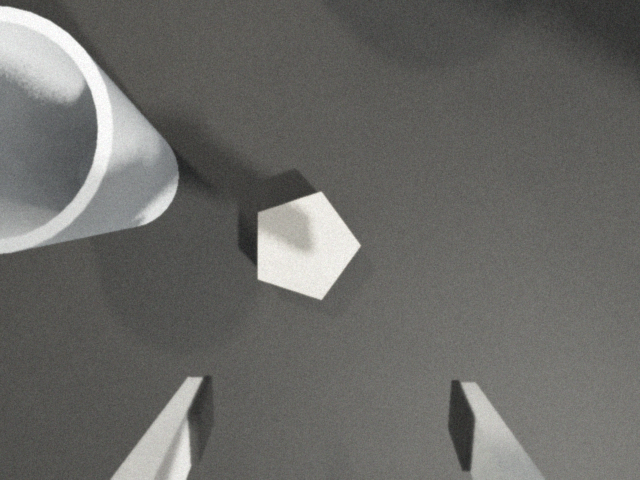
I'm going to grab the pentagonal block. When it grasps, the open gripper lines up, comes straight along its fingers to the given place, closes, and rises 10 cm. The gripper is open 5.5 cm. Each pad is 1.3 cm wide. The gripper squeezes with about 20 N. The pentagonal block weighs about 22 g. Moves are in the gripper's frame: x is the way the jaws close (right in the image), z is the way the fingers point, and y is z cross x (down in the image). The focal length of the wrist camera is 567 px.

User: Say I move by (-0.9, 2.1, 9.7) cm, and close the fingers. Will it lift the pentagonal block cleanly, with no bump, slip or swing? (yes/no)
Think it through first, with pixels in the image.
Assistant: Open fingertips: (241, 320) and (376, 322)
Their height above the table: 0.4 cm
Way in: clear.
Between the pads: nothing. They close 0.5 cm to the side of it.
Answer: no
